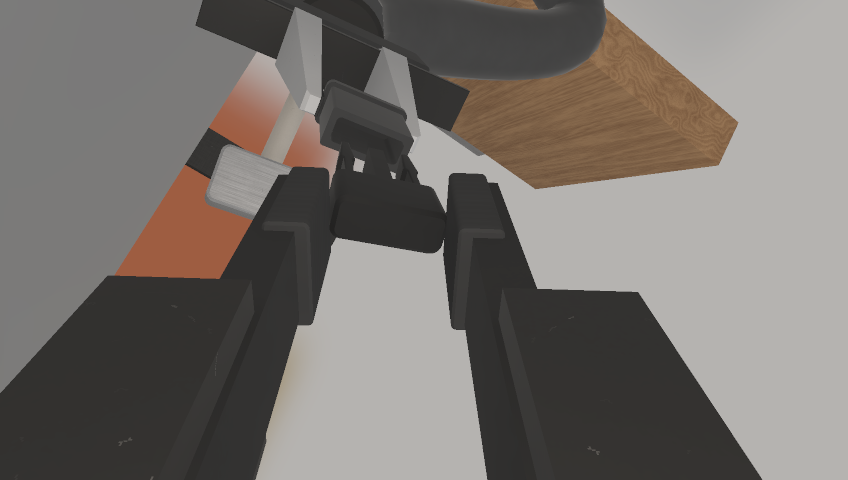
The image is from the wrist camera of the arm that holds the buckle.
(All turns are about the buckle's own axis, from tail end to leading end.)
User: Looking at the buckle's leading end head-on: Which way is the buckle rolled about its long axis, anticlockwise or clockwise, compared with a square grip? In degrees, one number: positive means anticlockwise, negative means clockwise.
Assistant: 13
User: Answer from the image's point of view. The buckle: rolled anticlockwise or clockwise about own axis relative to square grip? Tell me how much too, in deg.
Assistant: Clockwise, 13°
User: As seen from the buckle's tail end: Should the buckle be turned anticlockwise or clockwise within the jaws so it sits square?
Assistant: Anticlockwise
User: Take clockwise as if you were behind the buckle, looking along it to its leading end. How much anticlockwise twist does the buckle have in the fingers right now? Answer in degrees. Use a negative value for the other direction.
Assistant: -13
